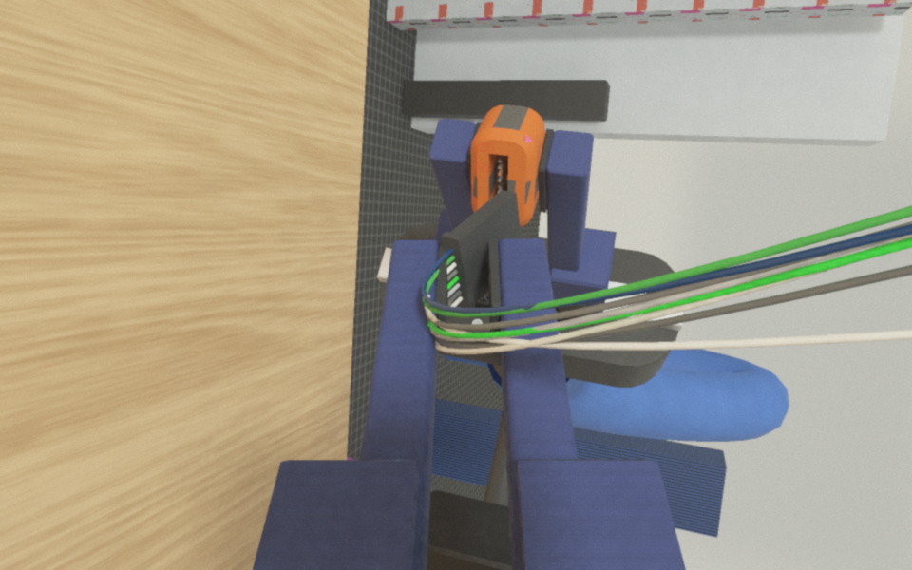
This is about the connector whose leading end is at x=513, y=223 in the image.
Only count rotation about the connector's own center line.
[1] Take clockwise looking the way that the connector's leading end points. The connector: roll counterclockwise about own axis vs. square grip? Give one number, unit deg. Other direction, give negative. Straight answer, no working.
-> +9
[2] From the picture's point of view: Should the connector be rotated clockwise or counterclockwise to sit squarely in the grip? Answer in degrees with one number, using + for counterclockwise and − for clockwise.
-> -9
